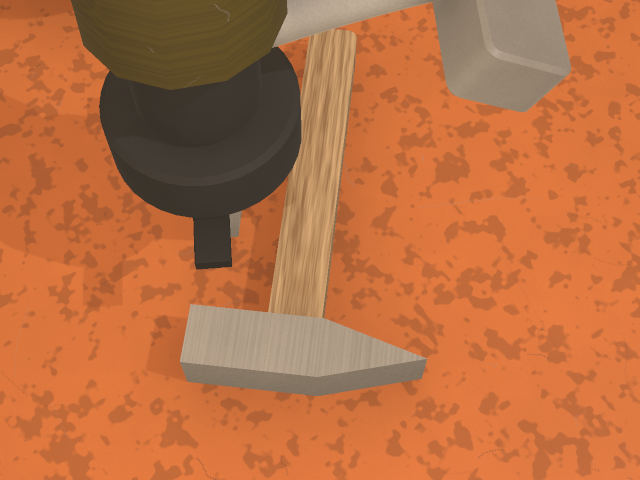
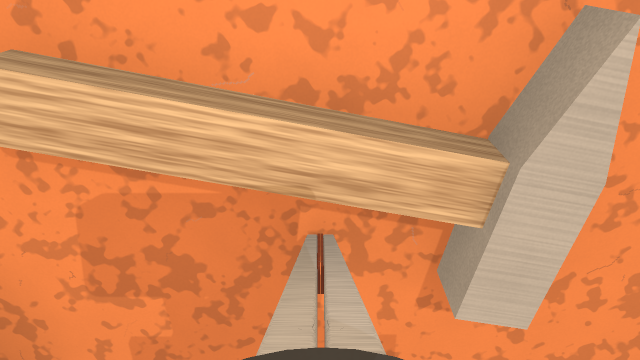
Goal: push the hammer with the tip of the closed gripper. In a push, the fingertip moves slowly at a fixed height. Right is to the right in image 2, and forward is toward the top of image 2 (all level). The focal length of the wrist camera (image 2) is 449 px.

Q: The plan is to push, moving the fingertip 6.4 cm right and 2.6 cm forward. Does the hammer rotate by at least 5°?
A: No

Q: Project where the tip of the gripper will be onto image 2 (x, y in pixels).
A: [524, 177]

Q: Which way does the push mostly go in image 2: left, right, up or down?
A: right

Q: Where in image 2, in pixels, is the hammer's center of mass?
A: [497, 197]

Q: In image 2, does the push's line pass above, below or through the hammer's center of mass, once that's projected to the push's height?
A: Through it
